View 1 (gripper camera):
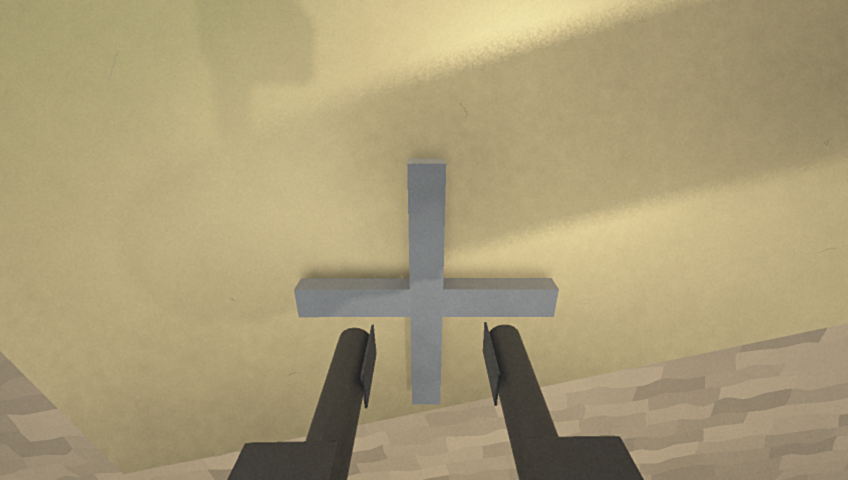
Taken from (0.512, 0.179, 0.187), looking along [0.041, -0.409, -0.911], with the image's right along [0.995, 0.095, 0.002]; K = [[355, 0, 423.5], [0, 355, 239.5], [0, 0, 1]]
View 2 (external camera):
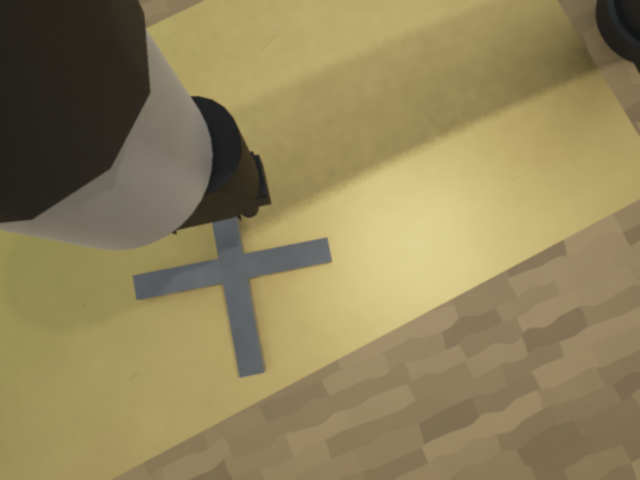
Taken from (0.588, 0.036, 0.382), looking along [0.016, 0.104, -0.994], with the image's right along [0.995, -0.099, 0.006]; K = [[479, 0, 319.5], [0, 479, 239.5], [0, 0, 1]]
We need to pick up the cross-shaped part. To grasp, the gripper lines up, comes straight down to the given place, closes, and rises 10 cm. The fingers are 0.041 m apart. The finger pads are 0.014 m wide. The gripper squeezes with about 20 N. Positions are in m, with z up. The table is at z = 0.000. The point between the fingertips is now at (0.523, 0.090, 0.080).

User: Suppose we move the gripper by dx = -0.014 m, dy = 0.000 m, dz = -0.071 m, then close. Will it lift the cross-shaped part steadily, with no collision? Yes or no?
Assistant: No

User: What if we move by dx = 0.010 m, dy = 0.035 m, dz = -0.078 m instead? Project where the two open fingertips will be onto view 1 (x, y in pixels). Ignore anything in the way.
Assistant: (414, 194) and (490, 192)

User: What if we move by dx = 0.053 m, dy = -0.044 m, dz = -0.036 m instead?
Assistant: (480, 367) and (558, 365)

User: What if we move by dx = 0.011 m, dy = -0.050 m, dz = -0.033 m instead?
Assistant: (400, 373) and (478, 371)

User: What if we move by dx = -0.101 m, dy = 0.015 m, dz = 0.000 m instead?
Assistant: (88, 284) and (204, 281)

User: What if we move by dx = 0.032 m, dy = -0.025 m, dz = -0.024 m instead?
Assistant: (447, 352) and (534, 350)

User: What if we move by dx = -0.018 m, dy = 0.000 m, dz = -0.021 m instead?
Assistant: (340, 303) and (435, 301)

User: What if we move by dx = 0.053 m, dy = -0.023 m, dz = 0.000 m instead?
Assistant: (501, 393) and (600, 391)

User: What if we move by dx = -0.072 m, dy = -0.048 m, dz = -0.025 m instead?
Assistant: (232, 370) and (315, 369)
